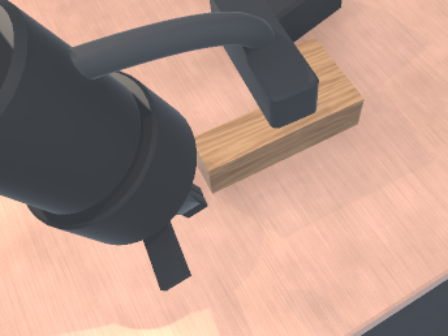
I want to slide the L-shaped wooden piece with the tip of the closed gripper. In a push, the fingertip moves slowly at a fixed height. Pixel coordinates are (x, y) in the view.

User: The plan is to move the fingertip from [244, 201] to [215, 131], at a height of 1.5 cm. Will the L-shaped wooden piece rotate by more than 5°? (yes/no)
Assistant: yes
